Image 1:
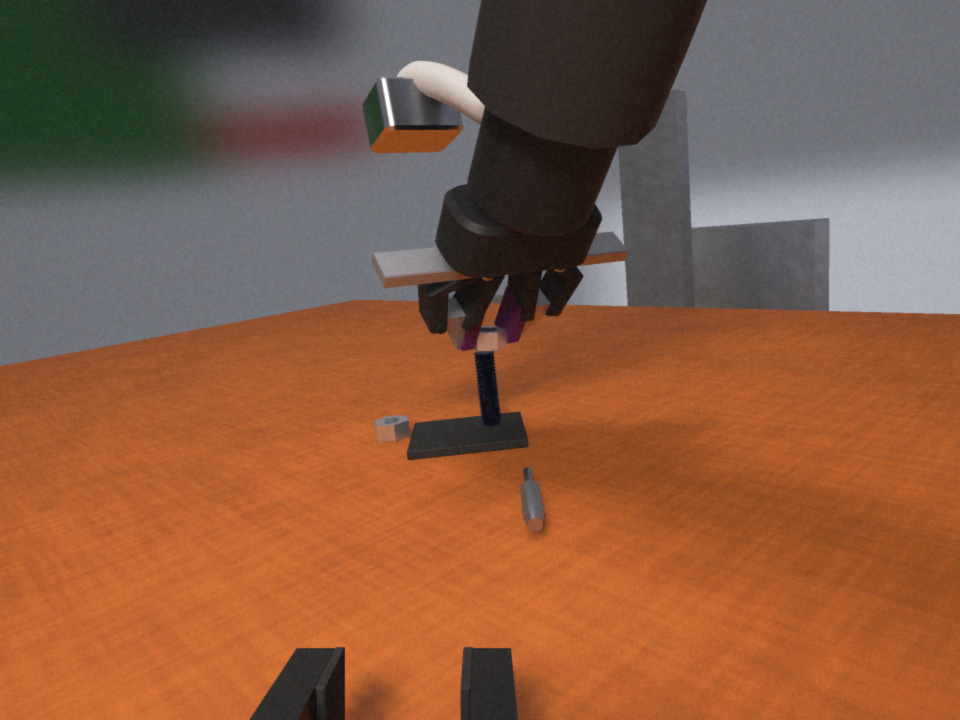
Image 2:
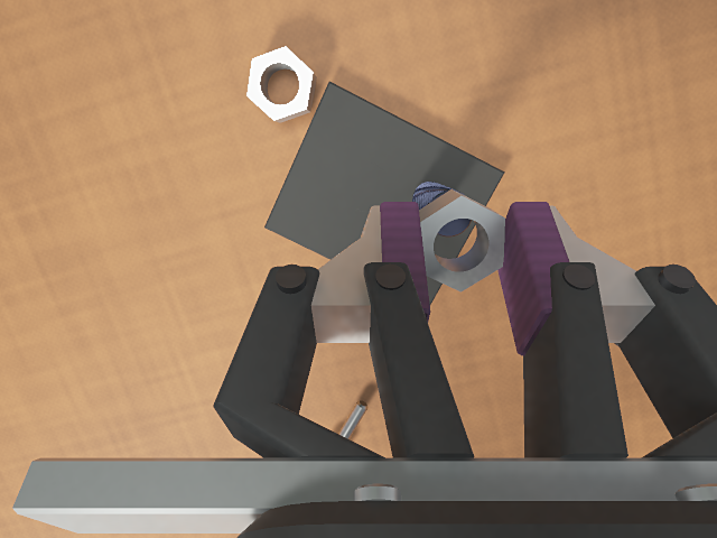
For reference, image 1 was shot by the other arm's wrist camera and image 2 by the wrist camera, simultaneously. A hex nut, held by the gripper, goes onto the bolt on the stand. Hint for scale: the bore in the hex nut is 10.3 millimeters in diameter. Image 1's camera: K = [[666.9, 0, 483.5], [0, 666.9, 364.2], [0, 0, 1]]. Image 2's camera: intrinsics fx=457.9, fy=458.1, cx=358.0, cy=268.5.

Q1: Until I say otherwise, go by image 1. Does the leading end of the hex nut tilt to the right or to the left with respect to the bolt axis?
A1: Left
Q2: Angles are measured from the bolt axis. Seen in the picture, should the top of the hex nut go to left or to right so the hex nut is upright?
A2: left
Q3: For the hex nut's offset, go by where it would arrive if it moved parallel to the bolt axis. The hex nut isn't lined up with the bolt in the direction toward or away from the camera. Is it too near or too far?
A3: Too near
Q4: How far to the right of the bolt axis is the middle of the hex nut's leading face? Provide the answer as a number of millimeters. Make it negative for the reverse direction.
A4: 1.8
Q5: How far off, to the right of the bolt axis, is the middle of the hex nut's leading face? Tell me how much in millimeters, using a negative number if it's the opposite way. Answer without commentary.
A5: 1.8
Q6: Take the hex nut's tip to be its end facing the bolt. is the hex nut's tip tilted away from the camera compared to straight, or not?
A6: yes
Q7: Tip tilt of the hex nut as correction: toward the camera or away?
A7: As correction, the tip should be tilted 3° toward the camera.
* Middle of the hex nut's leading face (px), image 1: [487, 347]
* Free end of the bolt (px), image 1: [483, 352]
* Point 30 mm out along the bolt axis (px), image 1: [476, 289]
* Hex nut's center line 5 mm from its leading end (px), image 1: [486, 336]
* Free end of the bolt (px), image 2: [449, 214]
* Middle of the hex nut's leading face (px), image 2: [451, 234]
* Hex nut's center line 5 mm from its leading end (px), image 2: [456, 240]
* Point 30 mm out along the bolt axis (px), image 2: [483, 239]
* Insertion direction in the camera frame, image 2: [0.03, -0.24, 0.97]
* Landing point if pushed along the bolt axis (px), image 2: [449, 232]
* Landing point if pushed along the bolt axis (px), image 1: [487, 352]
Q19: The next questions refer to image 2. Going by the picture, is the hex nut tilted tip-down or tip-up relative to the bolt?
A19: tip-up
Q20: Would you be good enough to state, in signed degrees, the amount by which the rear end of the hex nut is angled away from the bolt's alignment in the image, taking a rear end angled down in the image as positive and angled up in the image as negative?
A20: +5°
